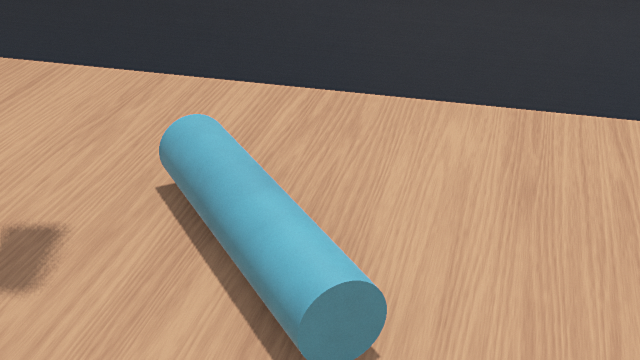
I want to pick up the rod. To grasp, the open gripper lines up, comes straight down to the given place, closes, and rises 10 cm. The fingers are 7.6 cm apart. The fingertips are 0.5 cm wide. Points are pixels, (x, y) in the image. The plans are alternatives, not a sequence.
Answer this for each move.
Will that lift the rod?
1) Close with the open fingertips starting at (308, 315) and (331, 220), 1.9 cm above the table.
No
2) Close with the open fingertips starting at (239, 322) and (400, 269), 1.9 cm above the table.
Yes
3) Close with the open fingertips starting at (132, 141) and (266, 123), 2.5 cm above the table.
No
